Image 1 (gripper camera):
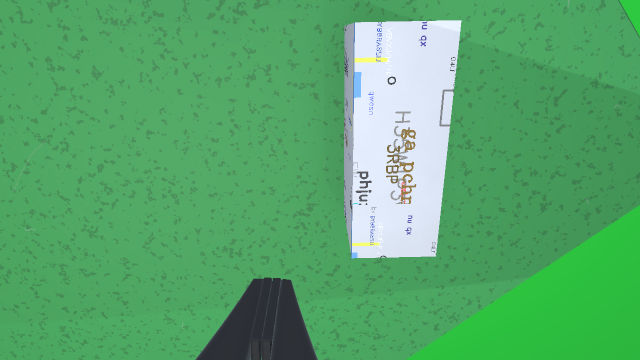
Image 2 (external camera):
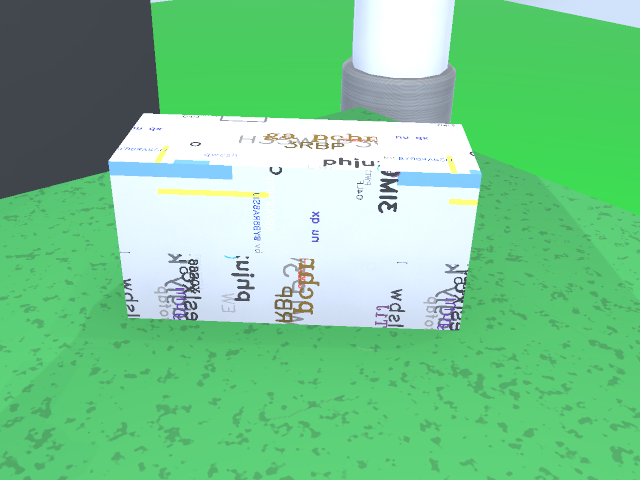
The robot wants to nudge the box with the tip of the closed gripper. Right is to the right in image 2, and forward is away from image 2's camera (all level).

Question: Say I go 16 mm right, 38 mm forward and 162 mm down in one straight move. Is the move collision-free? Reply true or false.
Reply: false
